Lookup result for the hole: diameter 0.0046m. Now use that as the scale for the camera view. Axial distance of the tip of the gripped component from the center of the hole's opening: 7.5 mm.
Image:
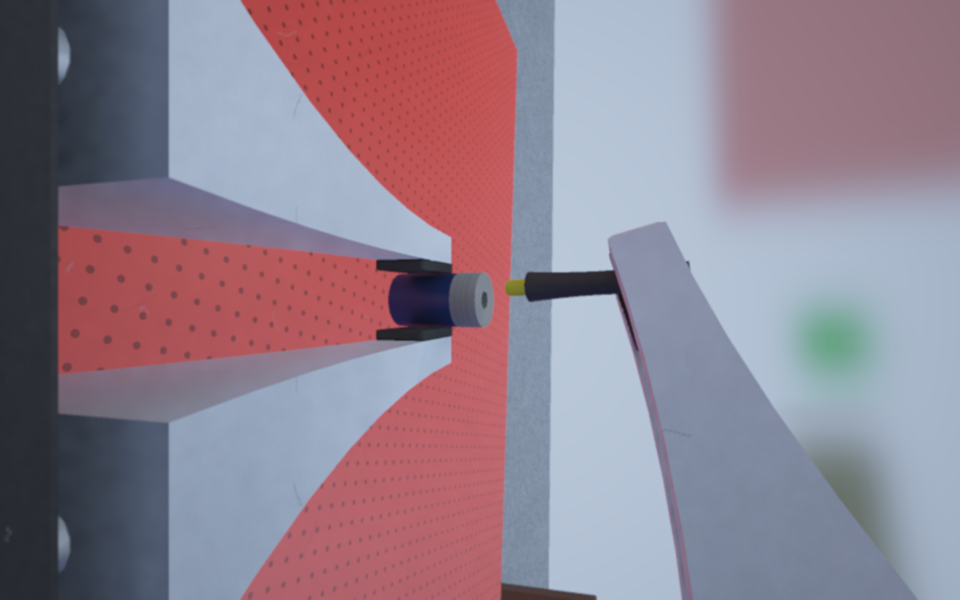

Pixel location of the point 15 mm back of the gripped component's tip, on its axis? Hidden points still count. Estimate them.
[567, 284]
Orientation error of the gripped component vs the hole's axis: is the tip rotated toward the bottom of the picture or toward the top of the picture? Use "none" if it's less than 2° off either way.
Down
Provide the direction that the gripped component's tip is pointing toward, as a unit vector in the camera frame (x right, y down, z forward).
[-0.90, 0.04, 0.42]
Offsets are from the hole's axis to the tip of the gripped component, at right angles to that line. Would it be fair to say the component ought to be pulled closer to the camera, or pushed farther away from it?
pushed
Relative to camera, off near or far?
Near
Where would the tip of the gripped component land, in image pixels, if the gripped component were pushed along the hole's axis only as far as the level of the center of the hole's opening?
[478, 288]
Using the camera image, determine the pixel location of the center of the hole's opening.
[484, 300]
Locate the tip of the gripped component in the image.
[507, 288]
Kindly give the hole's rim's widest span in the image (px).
18
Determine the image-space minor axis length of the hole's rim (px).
6
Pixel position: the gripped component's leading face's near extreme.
[504, 288]
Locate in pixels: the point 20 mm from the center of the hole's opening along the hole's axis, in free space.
[562, 300]
